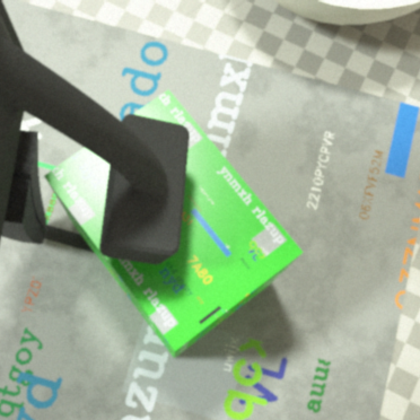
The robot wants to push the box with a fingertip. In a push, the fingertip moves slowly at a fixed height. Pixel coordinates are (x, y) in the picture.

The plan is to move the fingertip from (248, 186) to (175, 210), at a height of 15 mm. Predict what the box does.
It slides, and turns counterclockwise by about 20° (seen from above).
